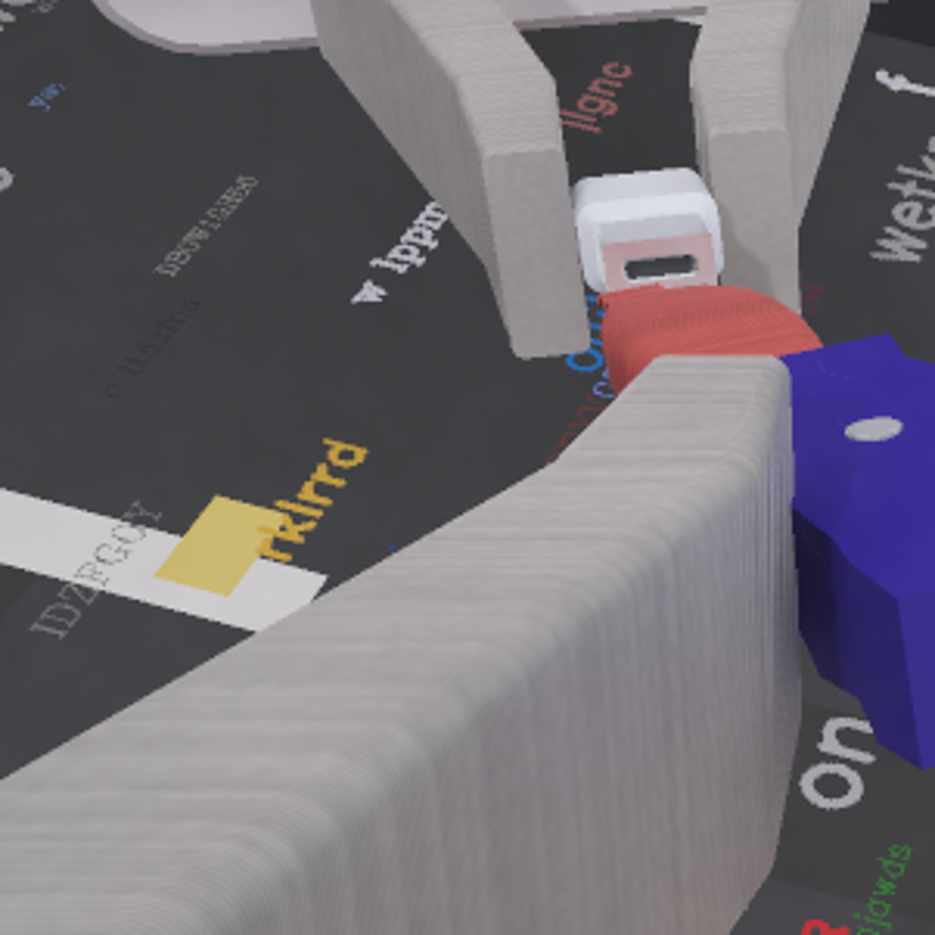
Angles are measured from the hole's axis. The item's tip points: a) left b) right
a

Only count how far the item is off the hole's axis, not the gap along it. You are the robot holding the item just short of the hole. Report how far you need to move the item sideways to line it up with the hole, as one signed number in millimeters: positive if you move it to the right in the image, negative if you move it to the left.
+3 mm

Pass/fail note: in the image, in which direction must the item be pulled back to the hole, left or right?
Right
